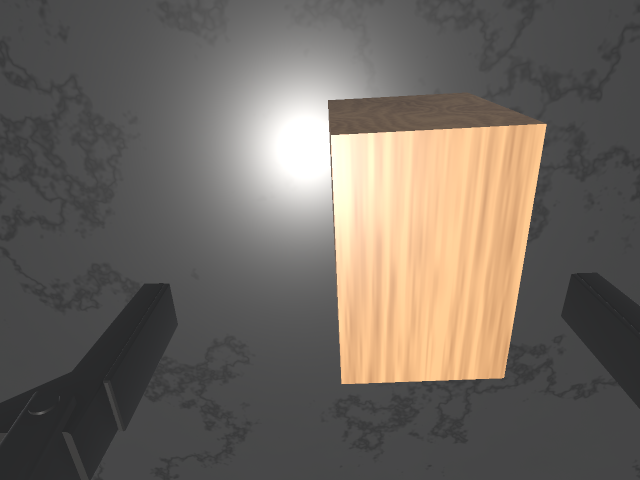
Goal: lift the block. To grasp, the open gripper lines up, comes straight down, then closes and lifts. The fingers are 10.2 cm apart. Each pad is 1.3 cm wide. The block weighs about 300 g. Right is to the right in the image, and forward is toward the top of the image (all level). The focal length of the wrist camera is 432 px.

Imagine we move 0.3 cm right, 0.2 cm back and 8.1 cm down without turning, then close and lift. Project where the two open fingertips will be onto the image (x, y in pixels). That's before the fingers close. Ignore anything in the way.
(239, 203) and (475, 197)

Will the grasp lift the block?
No

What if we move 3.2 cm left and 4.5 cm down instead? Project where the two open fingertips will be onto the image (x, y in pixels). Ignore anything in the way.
(124, 233) and (411, 225)

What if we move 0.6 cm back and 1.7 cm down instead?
(194, 289) and (532, 281)

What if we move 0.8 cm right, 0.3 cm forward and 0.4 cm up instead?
(200, 303) and (607, 293)
